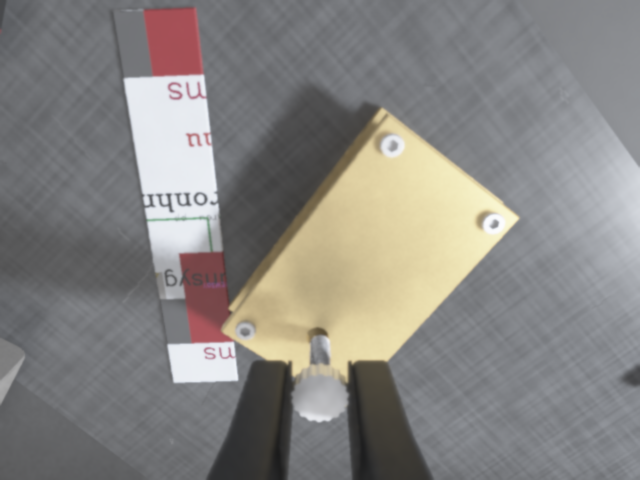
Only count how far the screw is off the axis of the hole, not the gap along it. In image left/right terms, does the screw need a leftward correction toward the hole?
Yes
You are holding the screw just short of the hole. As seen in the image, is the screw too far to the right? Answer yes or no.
Yes
